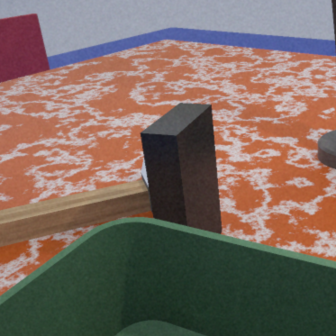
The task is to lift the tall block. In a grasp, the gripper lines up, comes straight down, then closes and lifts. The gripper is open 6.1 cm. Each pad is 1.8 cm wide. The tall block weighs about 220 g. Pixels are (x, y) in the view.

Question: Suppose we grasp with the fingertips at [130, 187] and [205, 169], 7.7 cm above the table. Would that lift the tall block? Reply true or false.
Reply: false
